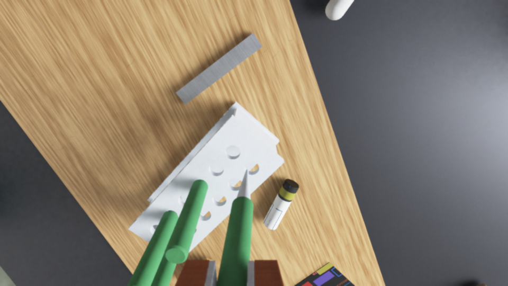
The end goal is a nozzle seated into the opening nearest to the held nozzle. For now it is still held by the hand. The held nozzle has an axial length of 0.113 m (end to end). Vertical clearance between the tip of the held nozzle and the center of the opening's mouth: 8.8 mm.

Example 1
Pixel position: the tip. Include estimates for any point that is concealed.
[247, 170]
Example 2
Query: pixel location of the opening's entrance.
[251, 168]
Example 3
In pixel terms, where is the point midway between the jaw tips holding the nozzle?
[232, 277]
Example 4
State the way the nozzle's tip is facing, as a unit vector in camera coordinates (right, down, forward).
[0.03, -0.36, 0.93]
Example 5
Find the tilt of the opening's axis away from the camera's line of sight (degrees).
26°
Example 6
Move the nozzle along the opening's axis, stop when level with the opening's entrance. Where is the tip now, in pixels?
[247, 165]
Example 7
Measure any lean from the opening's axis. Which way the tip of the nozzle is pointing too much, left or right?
It points too much to the right.
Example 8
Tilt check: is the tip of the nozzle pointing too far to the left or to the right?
right
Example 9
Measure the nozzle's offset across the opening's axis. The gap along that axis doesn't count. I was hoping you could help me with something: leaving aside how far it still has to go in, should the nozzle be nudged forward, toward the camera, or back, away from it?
back
